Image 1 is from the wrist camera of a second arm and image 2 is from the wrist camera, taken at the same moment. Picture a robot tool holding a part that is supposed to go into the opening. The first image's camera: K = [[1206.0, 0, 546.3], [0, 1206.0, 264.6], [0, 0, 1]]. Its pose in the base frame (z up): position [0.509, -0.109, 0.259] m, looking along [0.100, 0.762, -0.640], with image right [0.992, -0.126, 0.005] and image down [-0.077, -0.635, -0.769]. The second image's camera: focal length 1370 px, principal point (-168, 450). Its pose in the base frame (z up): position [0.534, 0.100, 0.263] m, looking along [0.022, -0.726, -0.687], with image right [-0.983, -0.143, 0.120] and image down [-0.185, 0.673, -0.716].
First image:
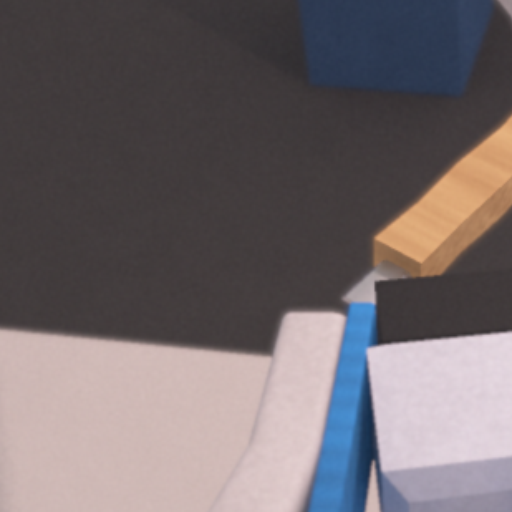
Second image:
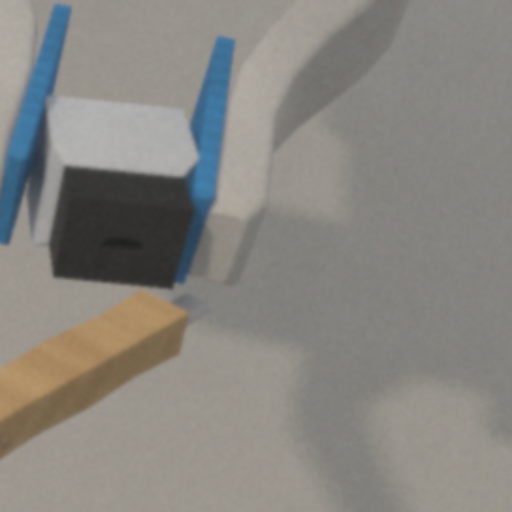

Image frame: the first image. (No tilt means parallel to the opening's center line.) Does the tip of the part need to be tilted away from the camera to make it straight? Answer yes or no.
yes
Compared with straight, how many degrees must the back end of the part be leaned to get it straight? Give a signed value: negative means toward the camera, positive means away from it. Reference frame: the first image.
-5°
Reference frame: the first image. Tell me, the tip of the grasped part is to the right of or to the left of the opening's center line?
Left
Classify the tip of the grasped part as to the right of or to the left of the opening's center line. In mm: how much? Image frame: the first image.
Left, 8.3 mm
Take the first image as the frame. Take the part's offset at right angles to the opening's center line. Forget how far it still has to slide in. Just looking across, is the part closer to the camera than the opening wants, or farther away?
farther away
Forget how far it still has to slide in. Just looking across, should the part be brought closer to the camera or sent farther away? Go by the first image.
closer
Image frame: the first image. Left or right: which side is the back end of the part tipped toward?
Right
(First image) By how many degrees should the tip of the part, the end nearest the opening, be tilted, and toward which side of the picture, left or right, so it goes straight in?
43° to the right
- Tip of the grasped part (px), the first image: (356, 305)
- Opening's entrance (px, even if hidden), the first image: (445, 310)
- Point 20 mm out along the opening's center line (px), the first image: (419, 174)
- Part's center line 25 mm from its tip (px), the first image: (497, 173)
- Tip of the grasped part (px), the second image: (197, 301)
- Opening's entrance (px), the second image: (122, 244)
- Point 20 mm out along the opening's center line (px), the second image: (144, 349)
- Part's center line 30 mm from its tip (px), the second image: (10, 406)
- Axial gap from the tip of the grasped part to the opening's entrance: 4.7 mm
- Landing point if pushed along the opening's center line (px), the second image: (190, 278)
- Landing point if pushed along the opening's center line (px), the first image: (361, 341)
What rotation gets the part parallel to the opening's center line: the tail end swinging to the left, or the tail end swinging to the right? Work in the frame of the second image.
Right
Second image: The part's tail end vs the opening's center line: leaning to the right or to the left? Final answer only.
Left
